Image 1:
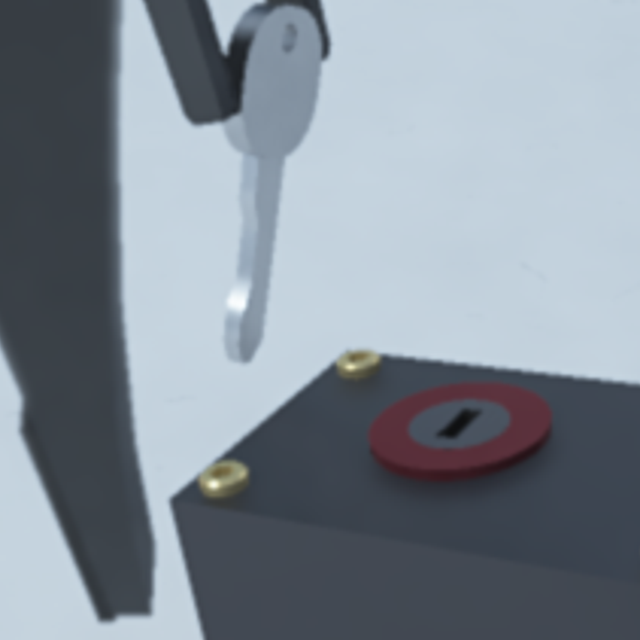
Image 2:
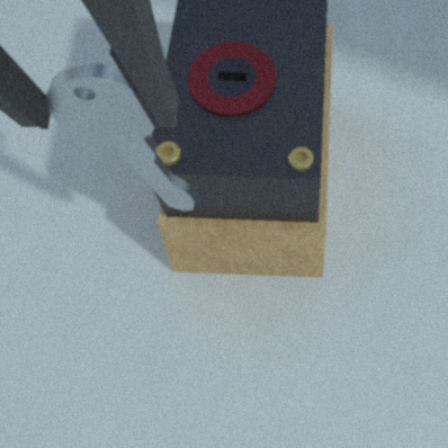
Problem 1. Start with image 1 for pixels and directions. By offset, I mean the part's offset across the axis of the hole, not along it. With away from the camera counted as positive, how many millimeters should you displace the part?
-28 mm
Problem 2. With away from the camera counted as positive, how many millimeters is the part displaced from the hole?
28 mm
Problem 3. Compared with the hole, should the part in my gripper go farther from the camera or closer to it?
It should go closer to the camera.
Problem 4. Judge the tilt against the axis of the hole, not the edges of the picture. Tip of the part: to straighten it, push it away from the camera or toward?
Away
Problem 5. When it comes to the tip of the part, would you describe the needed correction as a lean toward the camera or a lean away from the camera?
Away
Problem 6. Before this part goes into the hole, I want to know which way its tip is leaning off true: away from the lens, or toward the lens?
Toward the lens
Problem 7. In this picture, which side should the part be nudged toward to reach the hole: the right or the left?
It should be nudged toward the right.
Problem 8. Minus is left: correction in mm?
29 mm
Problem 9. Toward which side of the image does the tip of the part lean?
Left
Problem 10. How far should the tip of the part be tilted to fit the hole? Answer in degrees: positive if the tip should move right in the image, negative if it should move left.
+17.6°
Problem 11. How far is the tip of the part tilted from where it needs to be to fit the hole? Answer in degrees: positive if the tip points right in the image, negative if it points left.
-17.6°
